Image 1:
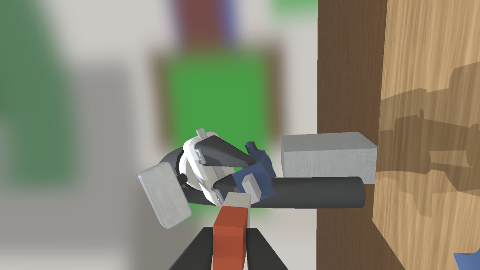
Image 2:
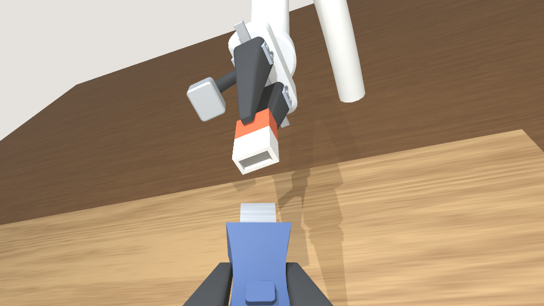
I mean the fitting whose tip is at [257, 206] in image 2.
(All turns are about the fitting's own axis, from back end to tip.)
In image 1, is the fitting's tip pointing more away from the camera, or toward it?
toward
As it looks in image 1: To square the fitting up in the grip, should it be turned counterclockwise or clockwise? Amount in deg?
clockwise, 1°
